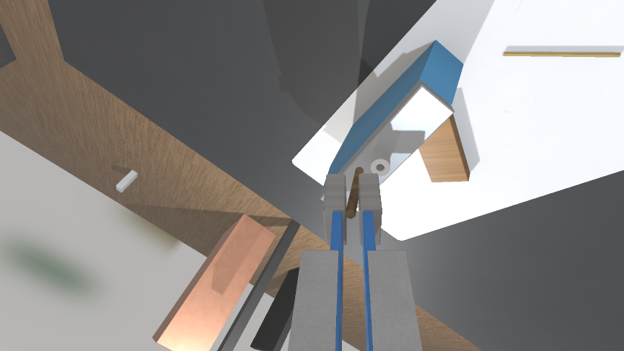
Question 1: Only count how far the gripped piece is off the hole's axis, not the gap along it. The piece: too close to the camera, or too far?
Too close
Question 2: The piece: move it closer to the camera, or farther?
Farther
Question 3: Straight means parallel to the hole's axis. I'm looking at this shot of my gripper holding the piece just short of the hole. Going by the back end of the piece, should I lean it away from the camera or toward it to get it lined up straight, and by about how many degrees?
Away from the camera, 2°
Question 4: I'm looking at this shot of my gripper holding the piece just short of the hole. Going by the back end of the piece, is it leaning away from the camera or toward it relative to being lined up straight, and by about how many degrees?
Toward the camera, 2°
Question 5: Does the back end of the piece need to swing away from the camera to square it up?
Yes
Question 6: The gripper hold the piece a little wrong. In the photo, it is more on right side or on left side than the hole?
Left side
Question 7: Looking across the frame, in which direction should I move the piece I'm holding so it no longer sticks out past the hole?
To the right.
